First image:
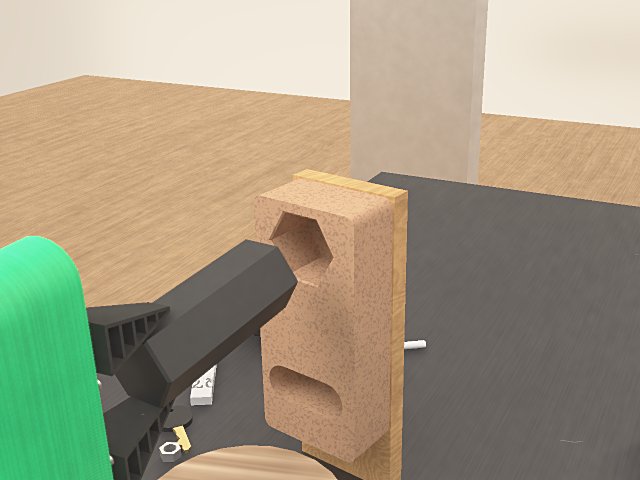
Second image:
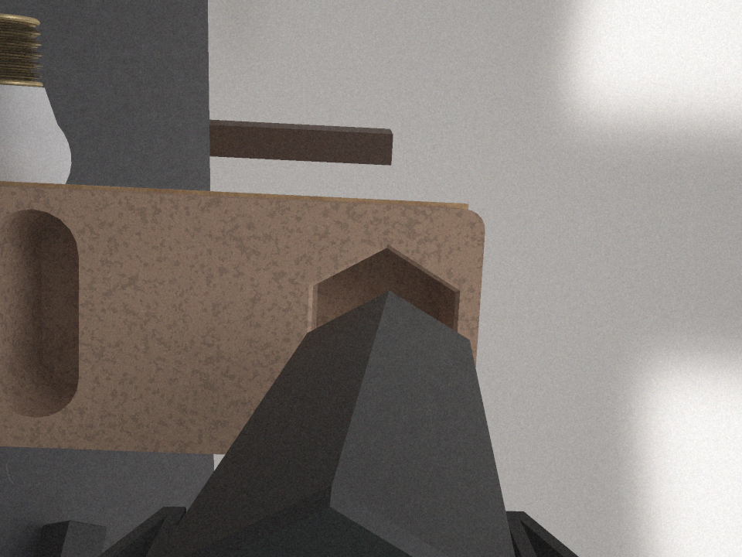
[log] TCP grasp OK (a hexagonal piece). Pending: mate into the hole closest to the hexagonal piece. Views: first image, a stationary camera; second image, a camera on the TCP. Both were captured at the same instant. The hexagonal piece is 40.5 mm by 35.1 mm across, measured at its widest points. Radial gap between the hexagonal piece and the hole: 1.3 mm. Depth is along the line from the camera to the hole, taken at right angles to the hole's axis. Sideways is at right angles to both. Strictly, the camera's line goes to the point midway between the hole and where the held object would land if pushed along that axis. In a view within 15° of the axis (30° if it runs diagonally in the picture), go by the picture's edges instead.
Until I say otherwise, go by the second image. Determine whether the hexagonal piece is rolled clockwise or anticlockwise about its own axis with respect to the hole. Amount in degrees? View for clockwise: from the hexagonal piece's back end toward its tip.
Anticlockwise, 1°
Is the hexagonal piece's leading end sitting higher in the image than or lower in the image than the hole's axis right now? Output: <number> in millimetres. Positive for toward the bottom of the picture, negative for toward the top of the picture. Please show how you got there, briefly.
Tip at (386, 379), hole at (382, 330)
Gap along the axis ≈ 32.8 mm
Pushed straight in, it lands at (380, 347)
Its miss has a component of 17.6 px toward the bottom of the picture
Scale that way ≈ 3.72 px/mm
Offset = 17.6 / 3.72 = 4.7 mm
So: 4.7
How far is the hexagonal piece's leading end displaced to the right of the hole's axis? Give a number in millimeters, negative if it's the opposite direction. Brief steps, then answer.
Tip at (386, 379), hole at (382, 330)
Gap along the axis ≈ 32.8 mm
Pushed straight in, it lands at (380, 347)
Its miss has a component of 1.7 px to the left
Scale that way ≈ 3.78 px/mm
Offset = 1.7 / 3.78 = 0.4 mm
So: -0.4
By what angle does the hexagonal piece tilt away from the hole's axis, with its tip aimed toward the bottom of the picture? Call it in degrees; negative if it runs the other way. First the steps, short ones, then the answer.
Tip at (386, 379)
50 mm back along its center line: (367, 482)
If it were straight, that would be at (402, 464)
The difference has a component of 18.1 px toward the bottom of the picture
At about 6.34 px/mm, that's 18.1 / 6.34 = 2.9 mm
Its back end leans asin(2.9 / 50) = 3° that way, so its tip points toward the top of the picture
So: -3
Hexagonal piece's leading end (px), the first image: (267, 272)
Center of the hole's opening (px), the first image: (300, 249)
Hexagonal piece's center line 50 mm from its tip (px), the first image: (202, 320)
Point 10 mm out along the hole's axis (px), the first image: (288, 255)
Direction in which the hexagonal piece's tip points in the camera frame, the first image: [0.55, -0.42, 0.72]
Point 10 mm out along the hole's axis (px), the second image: (384, 337)
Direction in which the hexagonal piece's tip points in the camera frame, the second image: [0.08, -0.18, 0.98]
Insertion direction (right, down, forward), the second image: [-0.02, -0.13, 0.99]
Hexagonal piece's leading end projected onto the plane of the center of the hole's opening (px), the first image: (307, 251)
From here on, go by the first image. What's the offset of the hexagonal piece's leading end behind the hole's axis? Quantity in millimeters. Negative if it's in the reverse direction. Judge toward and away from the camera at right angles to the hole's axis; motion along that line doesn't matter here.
-3.8
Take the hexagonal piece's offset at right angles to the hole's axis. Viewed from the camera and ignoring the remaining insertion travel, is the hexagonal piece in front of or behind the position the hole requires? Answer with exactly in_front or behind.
in_front
